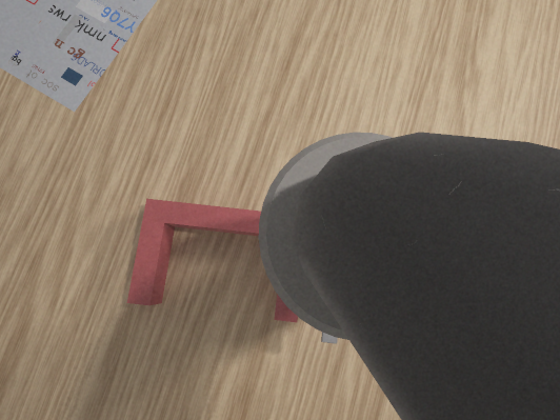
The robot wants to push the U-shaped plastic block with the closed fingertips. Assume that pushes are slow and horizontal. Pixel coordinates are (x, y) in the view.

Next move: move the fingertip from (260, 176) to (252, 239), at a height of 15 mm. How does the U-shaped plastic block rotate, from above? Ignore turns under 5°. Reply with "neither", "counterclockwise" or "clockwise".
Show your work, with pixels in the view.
In the view, it goes mostly down.
The center of mass is at (225, 244).
The push's line passes right of the center of mass.
Pushing down, right of the center of mass, turns it clockwise.
Answer: clockwise
